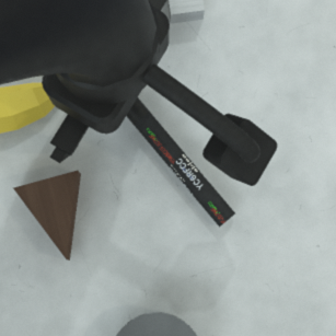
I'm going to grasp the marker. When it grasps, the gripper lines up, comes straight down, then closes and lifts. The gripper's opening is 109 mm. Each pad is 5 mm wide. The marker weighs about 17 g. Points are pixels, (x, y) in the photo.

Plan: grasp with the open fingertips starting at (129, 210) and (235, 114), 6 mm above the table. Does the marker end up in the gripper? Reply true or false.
true
